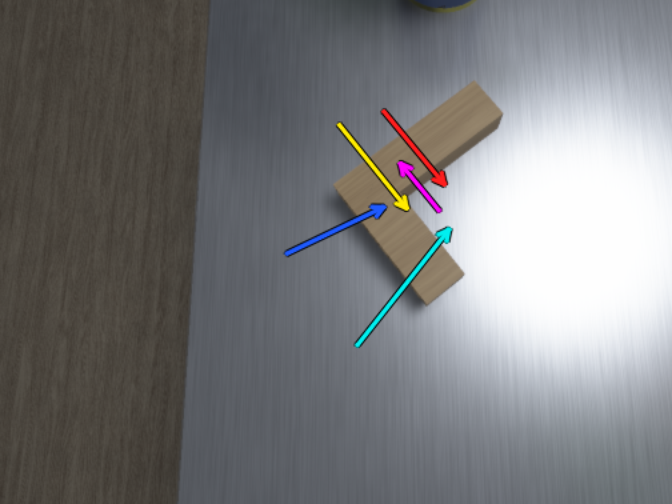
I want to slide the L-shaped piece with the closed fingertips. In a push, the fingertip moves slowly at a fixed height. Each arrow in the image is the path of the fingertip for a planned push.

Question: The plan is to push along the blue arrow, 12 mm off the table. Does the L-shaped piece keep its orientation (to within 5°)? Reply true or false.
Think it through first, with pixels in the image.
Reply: The push goes from (286, 253) to (383, 207).
In the image, it goes mostly right.
The center of mass is at (417, 188).
The push's line passes through the center of mass.
Pushing right, through the center of mass, slides it with almost no turn.
Answer: true
